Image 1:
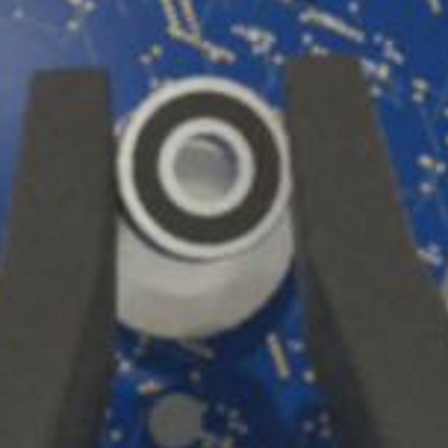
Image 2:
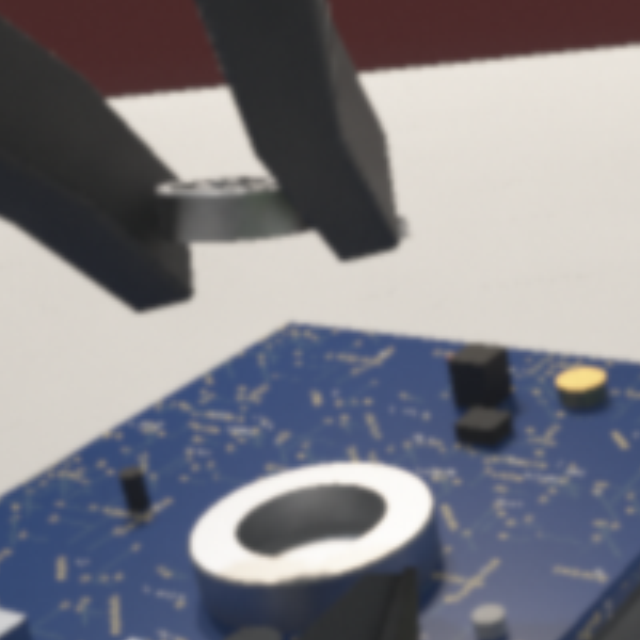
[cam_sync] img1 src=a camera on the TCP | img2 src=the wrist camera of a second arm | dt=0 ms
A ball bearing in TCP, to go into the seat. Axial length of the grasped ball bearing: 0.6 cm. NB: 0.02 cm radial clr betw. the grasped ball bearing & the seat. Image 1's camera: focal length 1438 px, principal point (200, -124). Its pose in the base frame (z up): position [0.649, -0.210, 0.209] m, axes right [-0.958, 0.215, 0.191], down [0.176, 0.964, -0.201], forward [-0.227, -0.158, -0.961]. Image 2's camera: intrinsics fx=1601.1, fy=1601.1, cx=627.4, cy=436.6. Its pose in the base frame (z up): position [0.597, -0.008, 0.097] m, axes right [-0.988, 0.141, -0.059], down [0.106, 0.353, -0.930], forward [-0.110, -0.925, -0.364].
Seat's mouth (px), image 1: (185, 220)
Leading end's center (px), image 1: (196, 173)
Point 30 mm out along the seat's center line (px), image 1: (223, 251)
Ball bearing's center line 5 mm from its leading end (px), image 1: (205, 167)
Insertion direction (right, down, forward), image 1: [-0.15, 0.12, 0.98]
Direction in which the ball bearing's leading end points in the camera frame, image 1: [-0.19, 0.31, 0.93]
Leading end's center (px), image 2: (242, 231)
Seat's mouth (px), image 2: (311, 518)
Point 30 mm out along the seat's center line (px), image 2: (263, 297)
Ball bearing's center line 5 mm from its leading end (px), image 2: (238, 190)
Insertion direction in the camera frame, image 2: [0.10, 0.89, 0.44]
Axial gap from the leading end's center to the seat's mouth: 35.3 mm
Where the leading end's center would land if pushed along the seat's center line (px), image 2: (298, 486)
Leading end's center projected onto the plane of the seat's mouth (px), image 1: (156, 150)
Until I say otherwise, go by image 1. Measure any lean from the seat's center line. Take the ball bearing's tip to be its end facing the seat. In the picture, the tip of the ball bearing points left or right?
left
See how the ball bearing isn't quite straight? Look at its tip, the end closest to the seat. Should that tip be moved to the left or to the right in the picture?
Right
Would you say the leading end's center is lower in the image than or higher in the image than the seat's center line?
Higher
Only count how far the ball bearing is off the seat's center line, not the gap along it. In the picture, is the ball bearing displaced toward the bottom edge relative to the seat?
No
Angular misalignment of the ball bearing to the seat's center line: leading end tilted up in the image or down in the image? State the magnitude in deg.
Down, 11°
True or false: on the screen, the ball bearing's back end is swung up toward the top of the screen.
True
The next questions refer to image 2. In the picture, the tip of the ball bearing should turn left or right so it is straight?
right
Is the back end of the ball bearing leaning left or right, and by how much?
Right, 6°
